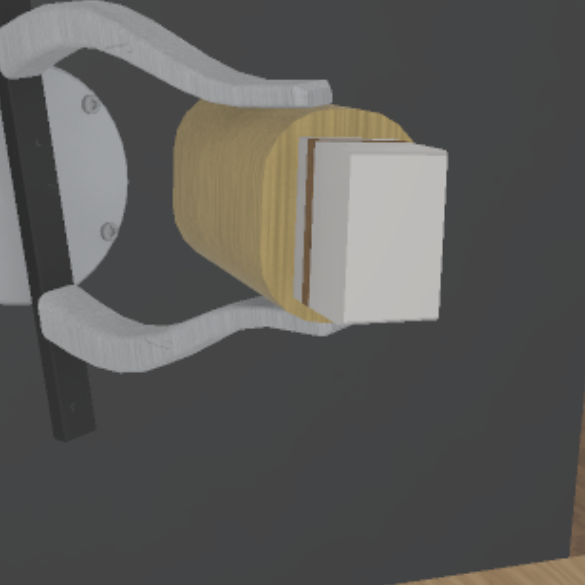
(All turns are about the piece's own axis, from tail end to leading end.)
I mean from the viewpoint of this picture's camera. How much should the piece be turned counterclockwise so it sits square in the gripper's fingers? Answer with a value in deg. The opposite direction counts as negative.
+9
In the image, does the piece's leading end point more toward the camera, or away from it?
toward
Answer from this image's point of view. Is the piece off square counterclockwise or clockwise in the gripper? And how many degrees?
clockwise, 9°
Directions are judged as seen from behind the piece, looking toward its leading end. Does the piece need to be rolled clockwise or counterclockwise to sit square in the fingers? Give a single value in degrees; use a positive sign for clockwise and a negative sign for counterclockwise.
+9
